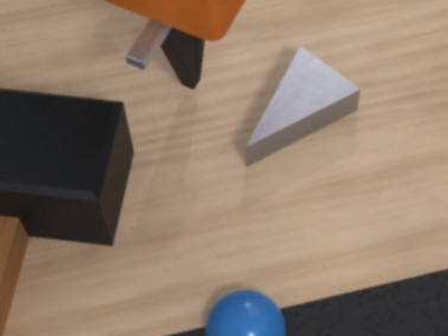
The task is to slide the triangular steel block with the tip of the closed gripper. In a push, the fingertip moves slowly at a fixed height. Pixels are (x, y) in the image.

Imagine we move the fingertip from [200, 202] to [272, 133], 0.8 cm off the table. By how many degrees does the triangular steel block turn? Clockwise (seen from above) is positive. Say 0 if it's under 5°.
0
